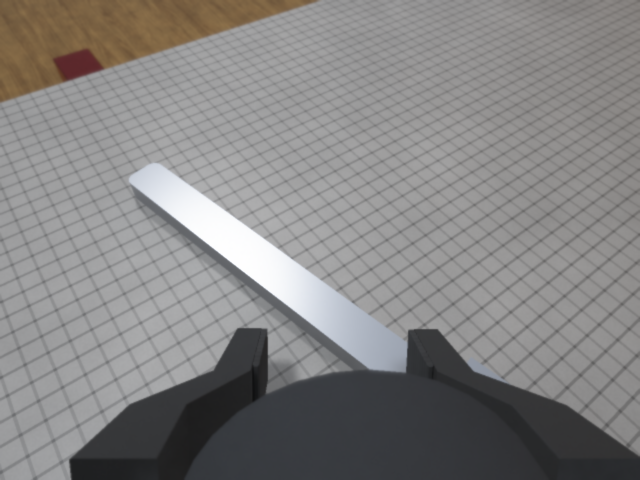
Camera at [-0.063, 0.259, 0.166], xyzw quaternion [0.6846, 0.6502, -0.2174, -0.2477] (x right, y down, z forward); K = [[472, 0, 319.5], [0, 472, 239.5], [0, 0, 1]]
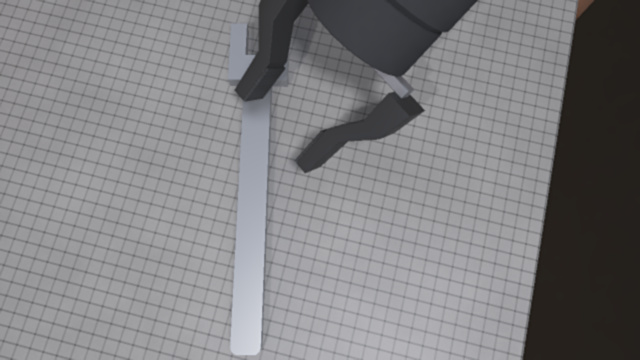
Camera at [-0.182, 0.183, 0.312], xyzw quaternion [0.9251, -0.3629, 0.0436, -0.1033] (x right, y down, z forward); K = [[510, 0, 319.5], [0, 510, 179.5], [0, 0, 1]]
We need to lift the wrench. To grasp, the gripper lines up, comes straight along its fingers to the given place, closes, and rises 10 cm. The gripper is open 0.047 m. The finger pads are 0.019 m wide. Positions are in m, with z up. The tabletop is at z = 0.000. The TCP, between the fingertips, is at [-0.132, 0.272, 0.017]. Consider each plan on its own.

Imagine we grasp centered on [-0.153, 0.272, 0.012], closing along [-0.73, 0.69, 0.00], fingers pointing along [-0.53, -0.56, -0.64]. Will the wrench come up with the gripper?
Yes

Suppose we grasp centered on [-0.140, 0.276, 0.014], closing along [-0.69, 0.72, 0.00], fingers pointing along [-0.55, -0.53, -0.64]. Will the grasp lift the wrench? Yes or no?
Yes

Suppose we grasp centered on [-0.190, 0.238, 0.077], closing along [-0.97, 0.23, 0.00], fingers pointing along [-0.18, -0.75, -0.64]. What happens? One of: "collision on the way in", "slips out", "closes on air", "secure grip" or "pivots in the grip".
closes on air

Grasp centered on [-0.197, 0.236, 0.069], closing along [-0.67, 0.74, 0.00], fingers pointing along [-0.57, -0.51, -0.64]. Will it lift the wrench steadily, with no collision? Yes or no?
No

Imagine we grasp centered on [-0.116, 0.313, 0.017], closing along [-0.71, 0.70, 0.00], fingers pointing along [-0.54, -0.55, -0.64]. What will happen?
It slips out as the fingers close.

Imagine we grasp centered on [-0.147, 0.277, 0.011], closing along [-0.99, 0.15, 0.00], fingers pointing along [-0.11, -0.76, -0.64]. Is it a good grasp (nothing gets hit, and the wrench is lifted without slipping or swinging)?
No.
